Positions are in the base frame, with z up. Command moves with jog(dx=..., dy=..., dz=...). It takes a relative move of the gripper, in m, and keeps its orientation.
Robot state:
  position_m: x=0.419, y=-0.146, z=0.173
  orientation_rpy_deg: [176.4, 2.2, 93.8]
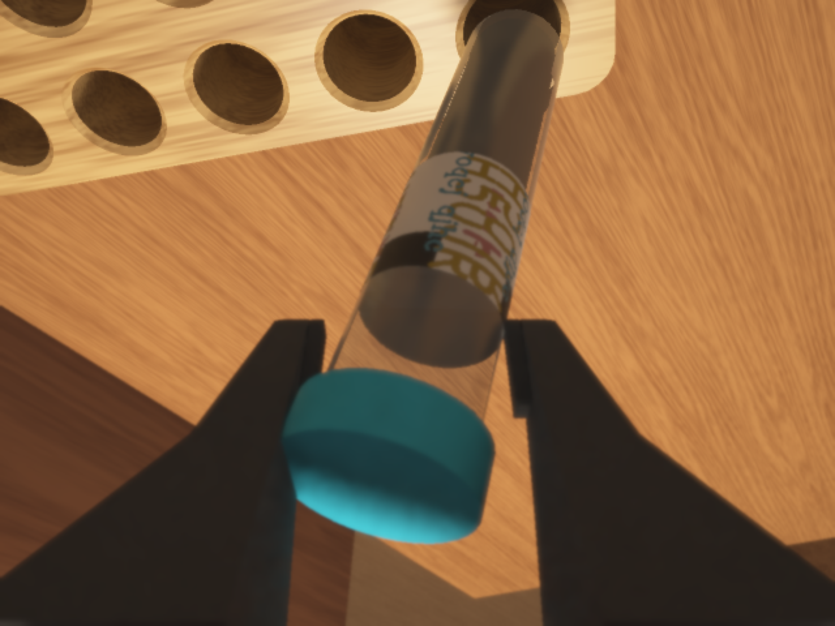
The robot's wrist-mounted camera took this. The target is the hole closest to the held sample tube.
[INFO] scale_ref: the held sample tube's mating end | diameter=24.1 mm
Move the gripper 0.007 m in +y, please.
jog(dx=0.000, dy=0.007, dz=0.000)

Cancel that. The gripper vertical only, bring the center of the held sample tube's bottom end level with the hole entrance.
jog(dx=0.000, dy=0.000, dz=-0.010)
